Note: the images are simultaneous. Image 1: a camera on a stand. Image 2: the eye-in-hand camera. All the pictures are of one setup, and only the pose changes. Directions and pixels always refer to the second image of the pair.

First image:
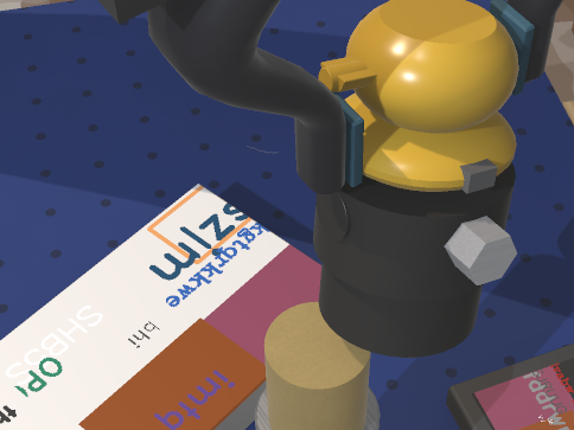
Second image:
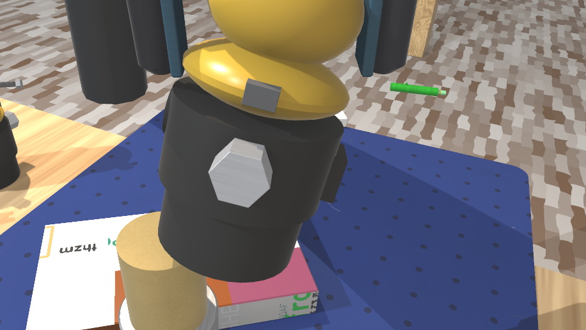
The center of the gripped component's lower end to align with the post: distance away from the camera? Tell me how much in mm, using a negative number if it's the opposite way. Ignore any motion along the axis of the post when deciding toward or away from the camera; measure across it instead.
8
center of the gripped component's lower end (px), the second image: (225, 239)
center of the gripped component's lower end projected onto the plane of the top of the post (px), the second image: (225, 253)
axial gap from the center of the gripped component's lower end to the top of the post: 5 mm

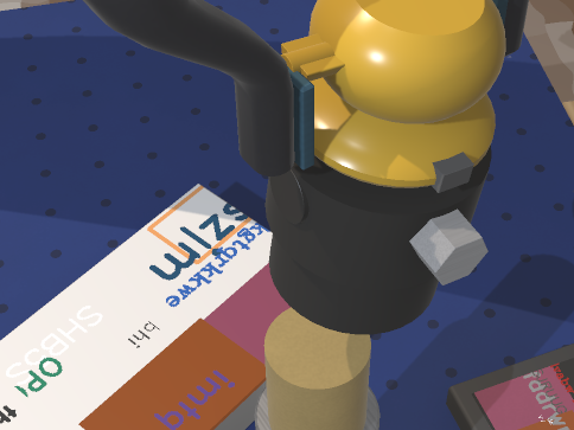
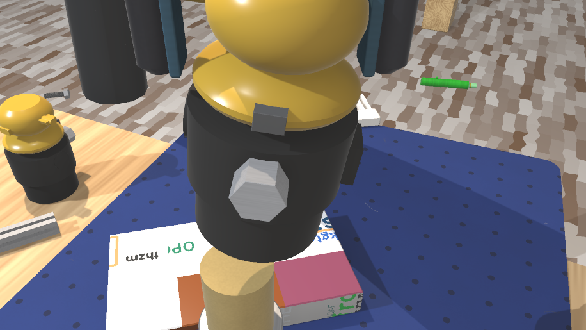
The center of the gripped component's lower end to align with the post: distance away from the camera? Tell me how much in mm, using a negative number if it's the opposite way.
3
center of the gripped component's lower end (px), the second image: (257, 214)
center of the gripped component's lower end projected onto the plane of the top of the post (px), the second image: (259, 271)
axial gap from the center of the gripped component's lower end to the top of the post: 24 mm

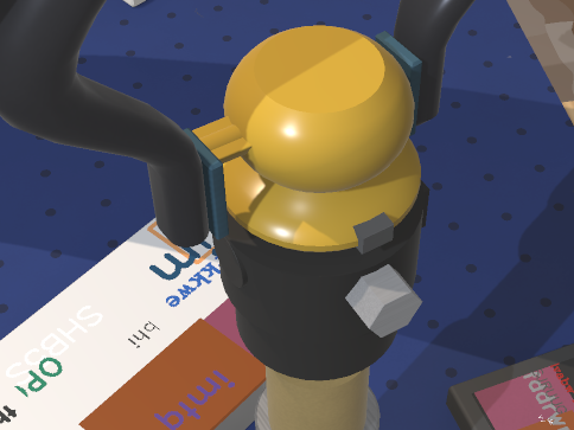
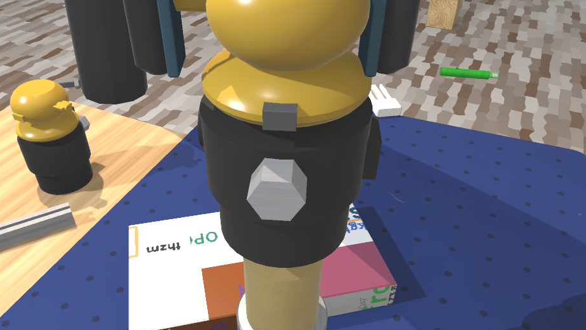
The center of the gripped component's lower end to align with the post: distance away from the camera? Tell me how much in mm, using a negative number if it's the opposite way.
0
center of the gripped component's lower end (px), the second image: (283, 220)
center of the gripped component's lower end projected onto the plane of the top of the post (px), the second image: (283, 249)
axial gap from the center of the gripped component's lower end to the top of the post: 12 mm

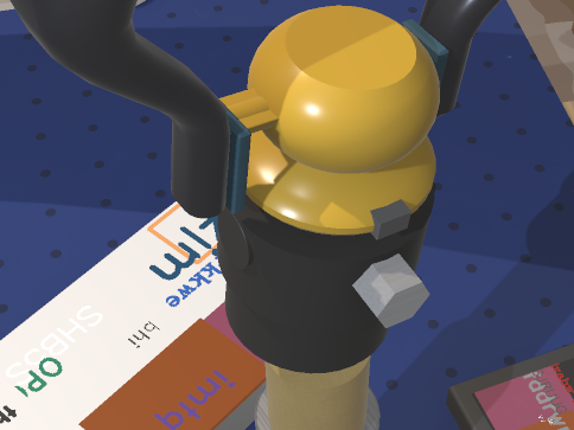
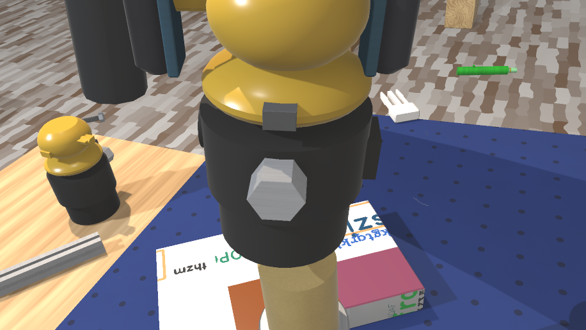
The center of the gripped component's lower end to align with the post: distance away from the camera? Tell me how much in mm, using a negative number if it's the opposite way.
0
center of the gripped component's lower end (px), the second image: (283, 220)
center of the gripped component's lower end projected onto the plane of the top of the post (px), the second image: (288, 260)
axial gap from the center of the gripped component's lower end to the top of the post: 16 mm
